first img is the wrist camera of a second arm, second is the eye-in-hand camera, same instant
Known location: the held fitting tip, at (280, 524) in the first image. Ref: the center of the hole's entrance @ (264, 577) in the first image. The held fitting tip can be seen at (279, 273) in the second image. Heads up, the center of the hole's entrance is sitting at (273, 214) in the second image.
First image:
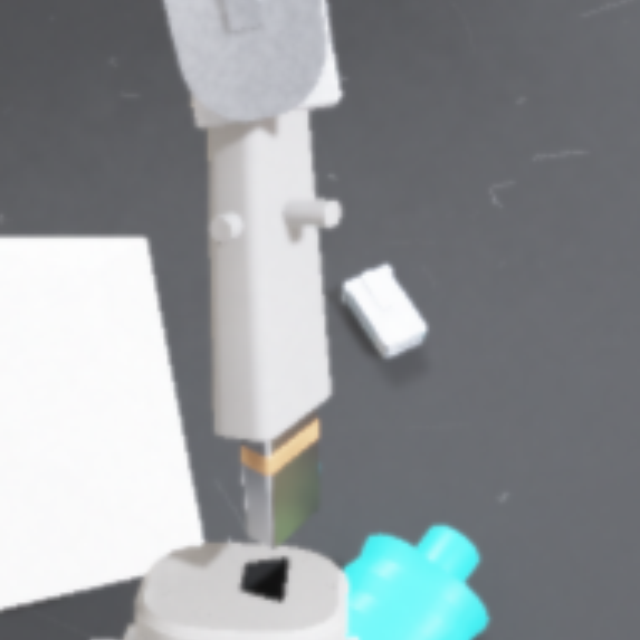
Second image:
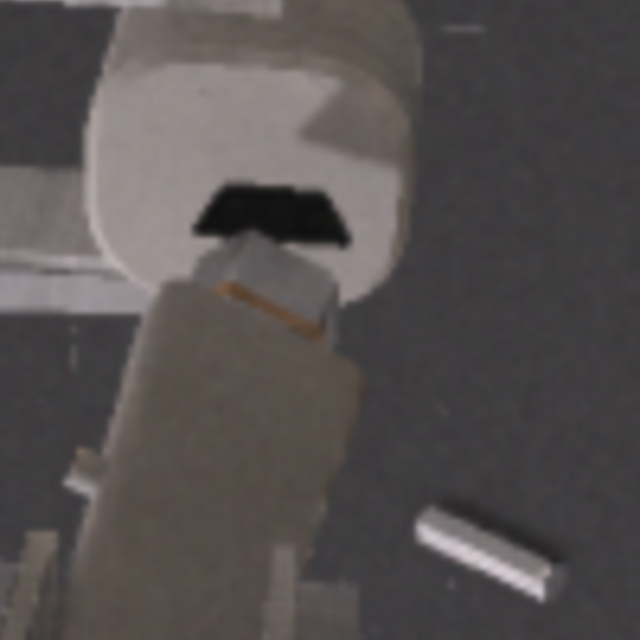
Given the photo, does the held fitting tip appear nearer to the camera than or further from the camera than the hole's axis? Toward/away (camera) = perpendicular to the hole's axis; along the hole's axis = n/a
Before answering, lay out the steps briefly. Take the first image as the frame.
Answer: The first image: leading end at (280, 524), hole at (264, 577)
The second image: leading end at (279, 273), hole at (273, 214)
Let g be the gap along the axis, d the offset away from the first image's camera, and s the offset to the right in the first image
s ≈ 1.4 mm
In the first image it looks 5.6 mm out along the axis: 0.91 g + 0.41 d = 5.6
In the second image it looks 1.1 mm across the axis (right is positive): 0.99 d + 0.15 s = 1.1
Solving: g = 5.7 mm, d = 0.9 mm
Final answer: further
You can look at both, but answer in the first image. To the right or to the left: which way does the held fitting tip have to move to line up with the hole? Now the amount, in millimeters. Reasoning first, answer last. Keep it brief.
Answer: Leading end at (280, 524), hole at (264, 577)
Gap along the axis ≈ 5.8 mm
Pushed straight in, it lands at (278, 574)
Its miss has a component of 13.5 px to the right
Scale that way ≈ 9.36 px/mm
Offset = 13.5 / 9.36 = 1.4 mm
Final answer: left, 1.4 mm
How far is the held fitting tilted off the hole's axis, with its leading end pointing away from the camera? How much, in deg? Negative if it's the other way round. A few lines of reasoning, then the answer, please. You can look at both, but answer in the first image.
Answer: If it were straight, the held fitting would be seen about 68° from end-on
It's seen about 65° from end-on
Its tail end leans 68 - 65 = 3° nearer to the camera, so its leading end points further from the camera
Final answer: +3
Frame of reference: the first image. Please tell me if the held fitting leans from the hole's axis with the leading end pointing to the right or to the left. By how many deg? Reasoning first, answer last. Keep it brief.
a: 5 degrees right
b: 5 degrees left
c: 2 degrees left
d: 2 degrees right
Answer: Leading end at (280, 524)
30 mm back along its center line: (265, 246)
If it were straight, that would be at (292, 242)
The difference has a component of 26.8 px to the left
At about 10.16 px/mm, that's 26.8 / 10.16 = 2.6 mm
Its tail end leans asin(2.6 / 30) = 5° that way, so its leading end points to the right
Final answer: a
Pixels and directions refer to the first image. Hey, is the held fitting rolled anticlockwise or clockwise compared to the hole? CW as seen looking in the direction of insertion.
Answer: clockwise
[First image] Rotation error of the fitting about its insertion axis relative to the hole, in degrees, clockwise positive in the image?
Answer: +24
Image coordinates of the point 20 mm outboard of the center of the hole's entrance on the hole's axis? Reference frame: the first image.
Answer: (271, 397)
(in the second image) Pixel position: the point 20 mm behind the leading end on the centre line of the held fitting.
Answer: (234, 414)
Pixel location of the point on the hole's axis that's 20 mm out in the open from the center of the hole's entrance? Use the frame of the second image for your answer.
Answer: (247, 369)
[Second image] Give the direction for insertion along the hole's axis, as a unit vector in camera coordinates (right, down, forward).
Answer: [0.09, -0.51, 0.85]
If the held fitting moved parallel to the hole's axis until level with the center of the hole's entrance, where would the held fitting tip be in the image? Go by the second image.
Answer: (286, 231)
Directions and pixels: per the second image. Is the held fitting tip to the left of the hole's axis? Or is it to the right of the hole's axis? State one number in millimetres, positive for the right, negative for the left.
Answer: +1.1
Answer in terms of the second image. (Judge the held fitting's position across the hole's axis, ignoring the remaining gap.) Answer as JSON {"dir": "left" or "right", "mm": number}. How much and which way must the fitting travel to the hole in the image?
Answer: {"dir": "left", "mm": 1.1}
